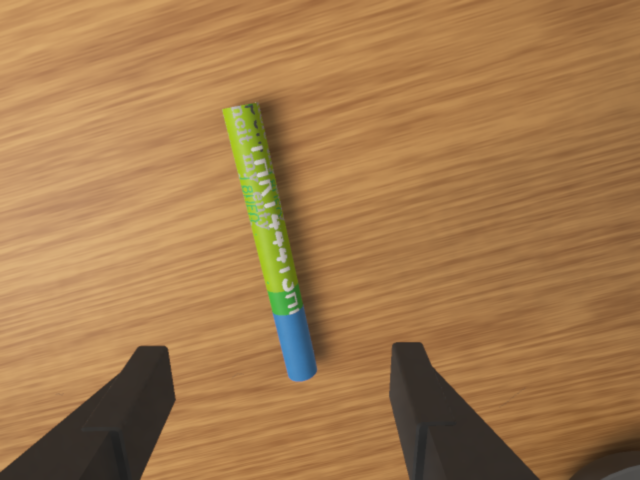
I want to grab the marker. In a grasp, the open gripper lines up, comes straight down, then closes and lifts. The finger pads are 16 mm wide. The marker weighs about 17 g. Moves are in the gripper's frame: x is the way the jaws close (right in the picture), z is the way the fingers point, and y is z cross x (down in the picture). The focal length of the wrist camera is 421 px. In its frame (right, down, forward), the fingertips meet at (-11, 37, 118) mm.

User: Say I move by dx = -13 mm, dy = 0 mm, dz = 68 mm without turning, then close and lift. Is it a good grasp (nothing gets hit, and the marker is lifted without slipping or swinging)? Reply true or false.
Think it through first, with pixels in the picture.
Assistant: Open fingertips: (192, 274) and (333, 272)
Their height above the table: 33 mm
Way in: clear.
Between the pads: nothing. They close 16 mm short of it.
Answer: false

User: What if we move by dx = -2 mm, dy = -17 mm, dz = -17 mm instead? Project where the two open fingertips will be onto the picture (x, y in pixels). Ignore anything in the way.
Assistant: (133, 356) and (398, 353)

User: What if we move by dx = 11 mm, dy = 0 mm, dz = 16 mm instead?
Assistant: (224, 340) and (416, 337)

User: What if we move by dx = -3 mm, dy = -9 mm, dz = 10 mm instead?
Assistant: (170, 325) and (377, 322)
